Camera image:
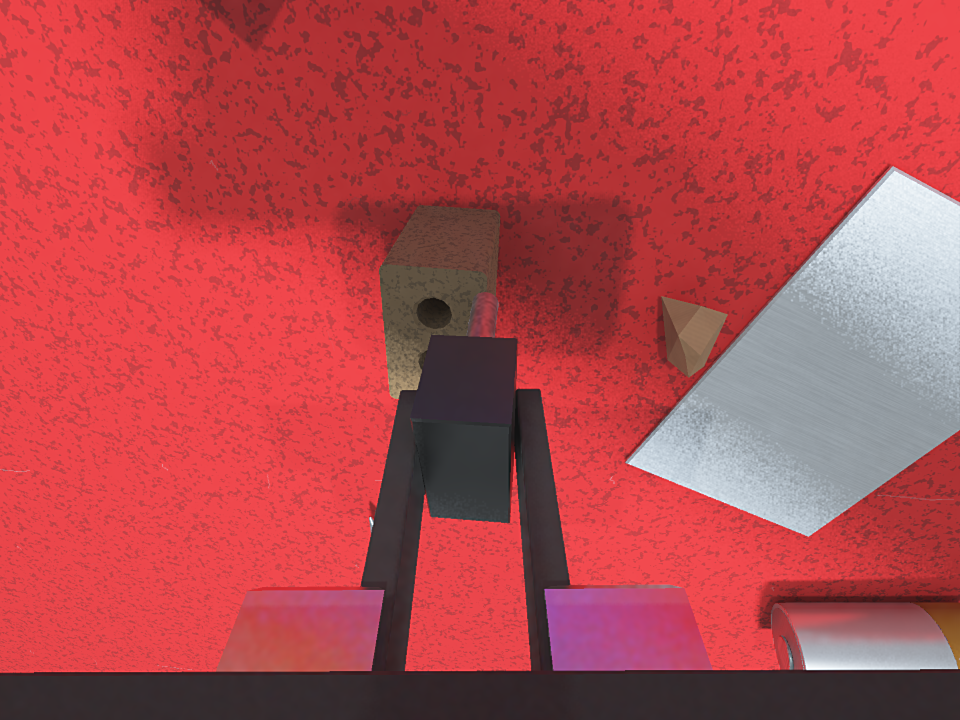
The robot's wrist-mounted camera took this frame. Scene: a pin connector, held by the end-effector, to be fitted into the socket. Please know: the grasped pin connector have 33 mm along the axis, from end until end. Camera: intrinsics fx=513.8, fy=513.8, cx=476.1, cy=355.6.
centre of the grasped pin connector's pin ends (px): (486, 327)
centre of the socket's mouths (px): (434, 341)
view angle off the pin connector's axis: 41 degrees
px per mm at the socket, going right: 5.0
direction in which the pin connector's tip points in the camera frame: [0.11, -0.69, 0.71]
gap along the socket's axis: 2.7 mm
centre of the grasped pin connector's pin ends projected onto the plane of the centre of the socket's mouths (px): (487, 320)

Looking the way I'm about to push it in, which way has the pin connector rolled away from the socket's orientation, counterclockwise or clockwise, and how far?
Counterclockwise, 3°.

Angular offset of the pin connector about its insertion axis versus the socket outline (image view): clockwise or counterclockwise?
counterclockwise

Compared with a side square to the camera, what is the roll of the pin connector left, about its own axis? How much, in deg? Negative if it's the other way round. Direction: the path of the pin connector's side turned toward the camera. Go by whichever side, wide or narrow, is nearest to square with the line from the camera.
8

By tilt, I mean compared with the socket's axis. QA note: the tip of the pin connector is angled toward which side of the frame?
Left

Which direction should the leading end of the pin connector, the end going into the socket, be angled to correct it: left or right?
right

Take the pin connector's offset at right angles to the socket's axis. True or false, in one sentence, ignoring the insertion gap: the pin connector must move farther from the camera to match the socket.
True, it must move farther from the camera.

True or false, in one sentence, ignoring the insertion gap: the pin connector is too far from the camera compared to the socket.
False, it is not too far from the camera.

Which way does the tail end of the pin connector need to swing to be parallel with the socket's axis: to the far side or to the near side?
near side

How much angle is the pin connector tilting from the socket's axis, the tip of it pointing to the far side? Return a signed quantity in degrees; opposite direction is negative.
-9
